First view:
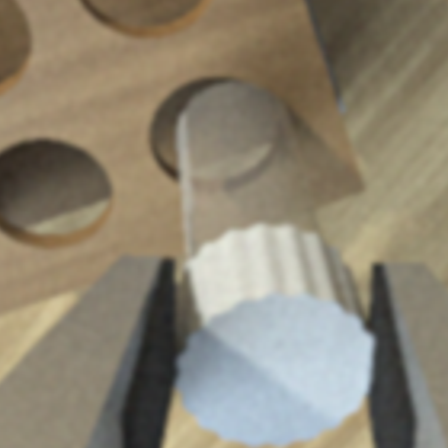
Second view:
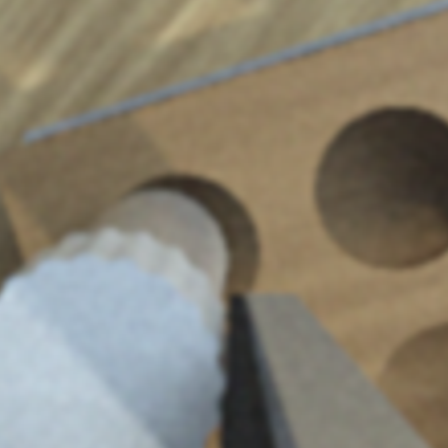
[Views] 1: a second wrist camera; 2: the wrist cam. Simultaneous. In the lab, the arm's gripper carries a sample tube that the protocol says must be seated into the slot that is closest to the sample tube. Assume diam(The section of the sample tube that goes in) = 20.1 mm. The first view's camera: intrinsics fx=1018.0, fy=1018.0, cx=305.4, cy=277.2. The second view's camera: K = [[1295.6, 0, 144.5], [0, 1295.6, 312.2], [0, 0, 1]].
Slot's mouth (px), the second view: (180, 253)
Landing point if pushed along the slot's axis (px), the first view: (234, 131)
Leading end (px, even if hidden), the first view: (235, 132)
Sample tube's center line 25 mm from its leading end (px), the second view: (137, 296)
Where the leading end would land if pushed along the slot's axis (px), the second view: (156, 258)
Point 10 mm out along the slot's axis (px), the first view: (219, 165)
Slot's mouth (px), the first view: (215, 136)
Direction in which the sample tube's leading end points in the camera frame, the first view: [-0.14, -0.58, 0.80]
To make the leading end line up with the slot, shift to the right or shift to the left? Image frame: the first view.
Left
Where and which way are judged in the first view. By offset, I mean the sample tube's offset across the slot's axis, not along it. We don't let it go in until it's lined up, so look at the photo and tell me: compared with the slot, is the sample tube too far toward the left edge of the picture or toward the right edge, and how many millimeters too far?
Toward the right edge, 3.5 mm
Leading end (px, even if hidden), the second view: (156, 258)
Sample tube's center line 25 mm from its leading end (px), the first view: (248, 207)
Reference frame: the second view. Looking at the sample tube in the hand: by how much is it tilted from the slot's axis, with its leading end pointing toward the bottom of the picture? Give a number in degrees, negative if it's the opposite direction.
-0.9
